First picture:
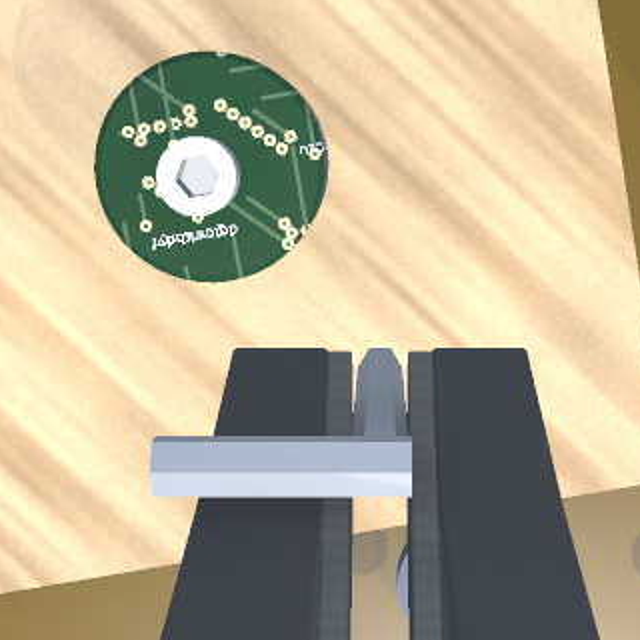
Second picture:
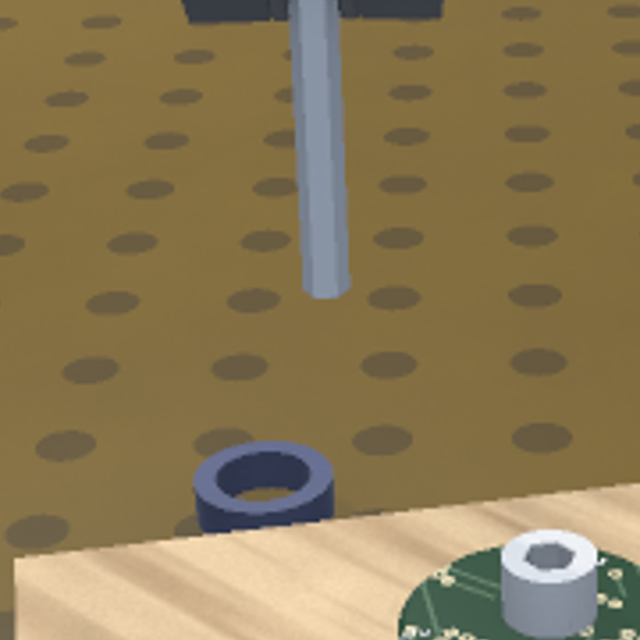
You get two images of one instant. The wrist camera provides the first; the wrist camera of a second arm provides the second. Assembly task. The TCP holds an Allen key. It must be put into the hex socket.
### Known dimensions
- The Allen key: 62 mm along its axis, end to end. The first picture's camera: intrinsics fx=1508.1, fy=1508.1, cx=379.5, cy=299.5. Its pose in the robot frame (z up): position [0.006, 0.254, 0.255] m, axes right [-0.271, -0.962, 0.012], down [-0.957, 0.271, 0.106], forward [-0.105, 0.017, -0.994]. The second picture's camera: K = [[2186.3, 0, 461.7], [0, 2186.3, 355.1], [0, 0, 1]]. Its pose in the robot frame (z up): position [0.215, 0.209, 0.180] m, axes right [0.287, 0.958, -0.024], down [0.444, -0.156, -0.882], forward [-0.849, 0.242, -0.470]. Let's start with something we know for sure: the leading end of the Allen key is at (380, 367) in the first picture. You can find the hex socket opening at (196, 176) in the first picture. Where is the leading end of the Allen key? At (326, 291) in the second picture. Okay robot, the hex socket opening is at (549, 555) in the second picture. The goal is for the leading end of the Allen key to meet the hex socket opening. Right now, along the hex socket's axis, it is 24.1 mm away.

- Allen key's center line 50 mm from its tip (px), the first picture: (380, 445)
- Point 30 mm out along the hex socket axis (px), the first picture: (169, 182)
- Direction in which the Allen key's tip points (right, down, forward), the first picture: [0.00, -0.11, 0.99]
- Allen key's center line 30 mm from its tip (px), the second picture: (316, 62)
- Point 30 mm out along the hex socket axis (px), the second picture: (548, 332)
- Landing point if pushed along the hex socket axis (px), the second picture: (336, 458)
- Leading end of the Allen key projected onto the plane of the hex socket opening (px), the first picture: (378, 342)
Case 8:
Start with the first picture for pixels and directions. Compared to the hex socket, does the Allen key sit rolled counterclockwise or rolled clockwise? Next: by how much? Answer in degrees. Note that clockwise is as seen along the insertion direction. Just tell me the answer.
Clockwise, 9.7°
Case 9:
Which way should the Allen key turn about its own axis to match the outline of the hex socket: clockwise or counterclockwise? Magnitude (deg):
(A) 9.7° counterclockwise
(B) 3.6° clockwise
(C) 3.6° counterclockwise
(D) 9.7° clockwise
A
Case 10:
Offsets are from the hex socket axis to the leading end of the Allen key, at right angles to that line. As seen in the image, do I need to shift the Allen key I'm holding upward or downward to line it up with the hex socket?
upward
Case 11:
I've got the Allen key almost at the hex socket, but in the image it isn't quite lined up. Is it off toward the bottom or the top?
bottom
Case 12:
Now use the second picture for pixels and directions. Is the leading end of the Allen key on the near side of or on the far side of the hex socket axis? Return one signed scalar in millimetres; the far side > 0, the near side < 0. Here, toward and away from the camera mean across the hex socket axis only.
24.5
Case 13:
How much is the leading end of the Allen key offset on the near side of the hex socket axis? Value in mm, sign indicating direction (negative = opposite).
-24.5
